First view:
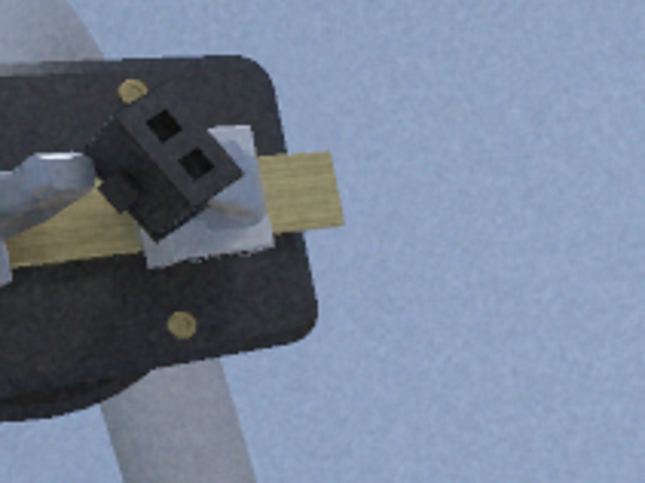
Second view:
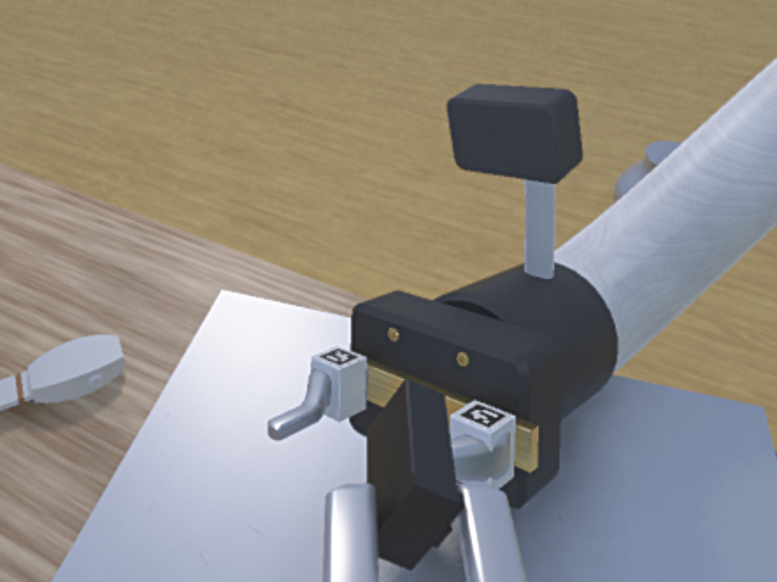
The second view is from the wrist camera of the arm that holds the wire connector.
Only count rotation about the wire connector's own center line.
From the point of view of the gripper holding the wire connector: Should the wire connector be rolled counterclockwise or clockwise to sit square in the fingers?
Counterclockwise

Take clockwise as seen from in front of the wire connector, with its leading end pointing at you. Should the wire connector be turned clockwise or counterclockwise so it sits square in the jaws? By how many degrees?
28° clockwise

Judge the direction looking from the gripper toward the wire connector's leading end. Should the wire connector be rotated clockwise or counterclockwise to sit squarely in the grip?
Counterclockwise

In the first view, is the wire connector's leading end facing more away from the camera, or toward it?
Toward

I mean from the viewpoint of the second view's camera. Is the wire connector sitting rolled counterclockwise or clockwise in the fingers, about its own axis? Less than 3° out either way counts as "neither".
Clockwise
